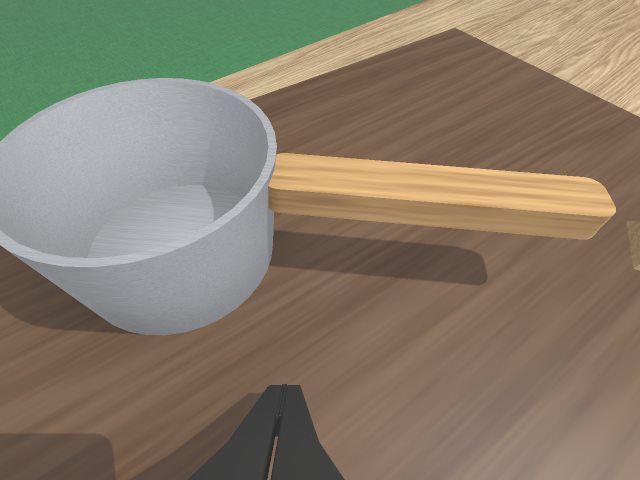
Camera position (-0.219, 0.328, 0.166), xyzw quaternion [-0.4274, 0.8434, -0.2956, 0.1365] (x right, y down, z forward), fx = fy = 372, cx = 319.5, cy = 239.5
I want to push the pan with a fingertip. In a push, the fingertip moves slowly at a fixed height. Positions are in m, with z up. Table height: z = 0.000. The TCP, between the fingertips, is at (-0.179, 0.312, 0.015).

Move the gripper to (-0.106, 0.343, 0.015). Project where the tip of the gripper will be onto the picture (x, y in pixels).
(137, 300)

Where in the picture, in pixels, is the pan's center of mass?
(185, 216)

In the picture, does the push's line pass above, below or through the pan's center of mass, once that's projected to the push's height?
Below it

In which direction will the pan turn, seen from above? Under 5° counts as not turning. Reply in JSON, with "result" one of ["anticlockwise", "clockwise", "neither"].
{"result": "clockwise"}
